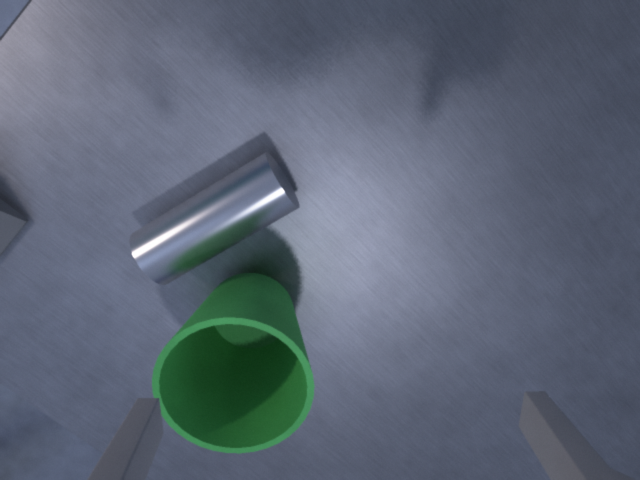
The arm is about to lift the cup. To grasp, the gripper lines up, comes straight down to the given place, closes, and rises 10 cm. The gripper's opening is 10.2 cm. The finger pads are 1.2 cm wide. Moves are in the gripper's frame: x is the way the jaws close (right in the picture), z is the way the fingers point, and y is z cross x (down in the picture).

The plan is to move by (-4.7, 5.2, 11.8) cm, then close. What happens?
It's held firmly, and lifts cleanly.

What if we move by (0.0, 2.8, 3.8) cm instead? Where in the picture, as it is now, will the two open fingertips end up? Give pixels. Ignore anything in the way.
(197, 408) and (469, 403)
